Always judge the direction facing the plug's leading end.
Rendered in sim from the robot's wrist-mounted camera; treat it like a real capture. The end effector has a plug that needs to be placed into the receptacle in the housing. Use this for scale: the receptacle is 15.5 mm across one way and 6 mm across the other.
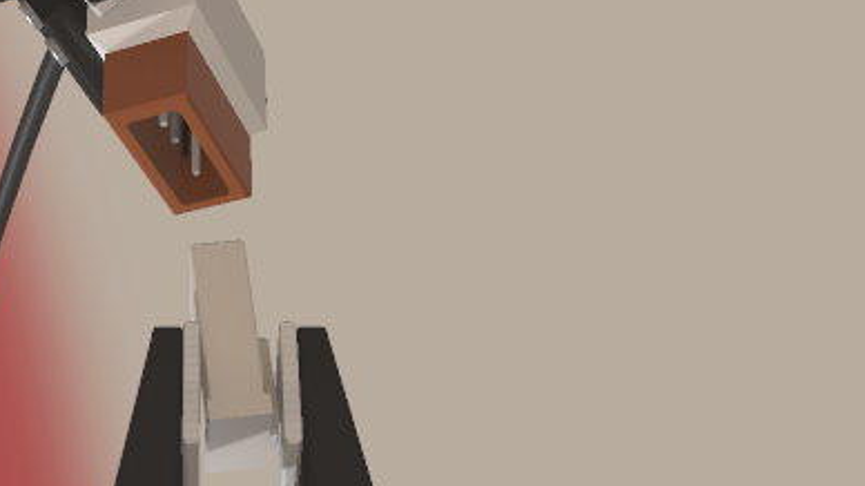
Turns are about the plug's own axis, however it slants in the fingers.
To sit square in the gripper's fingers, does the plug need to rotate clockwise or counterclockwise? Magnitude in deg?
0 deg
